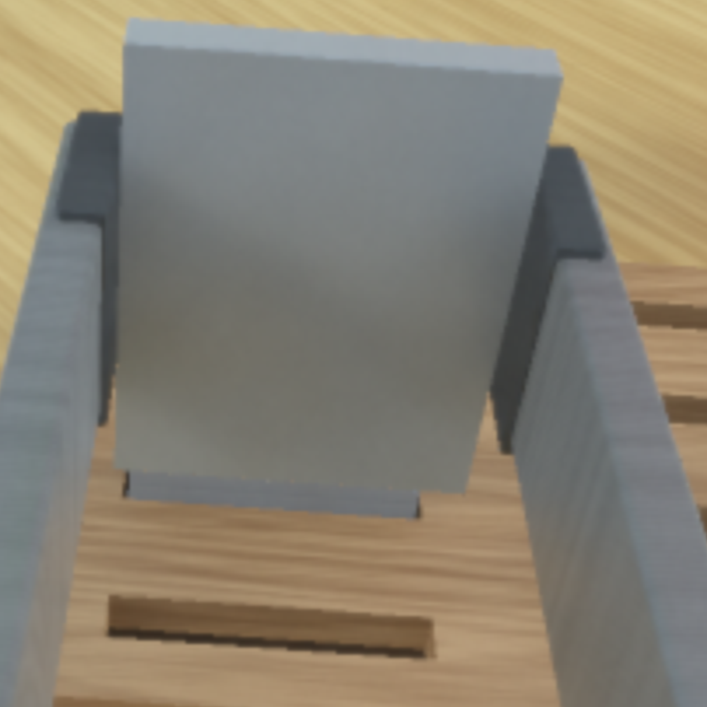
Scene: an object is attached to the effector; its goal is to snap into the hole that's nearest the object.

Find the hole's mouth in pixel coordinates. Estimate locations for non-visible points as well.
(270,627)

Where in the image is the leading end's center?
(289,467)

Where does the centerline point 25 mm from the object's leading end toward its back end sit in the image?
(312,287)

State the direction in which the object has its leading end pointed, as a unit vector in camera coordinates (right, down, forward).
[-0.06, 0.77, 0.63]

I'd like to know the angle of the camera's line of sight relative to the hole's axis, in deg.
41.5

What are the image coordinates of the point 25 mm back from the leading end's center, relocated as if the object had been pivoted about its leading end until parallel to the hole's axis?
(312,287)

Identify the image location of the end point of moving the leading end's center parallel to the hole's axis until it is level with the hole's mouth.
(269,623)

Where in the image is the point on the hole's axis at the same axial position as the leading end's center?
(290,471)

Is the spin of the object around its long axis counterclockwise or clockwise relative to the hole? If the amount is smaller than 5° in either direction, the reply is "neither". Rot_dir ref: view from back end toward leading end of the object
neither

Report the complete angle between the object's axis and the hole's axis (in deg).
0.1
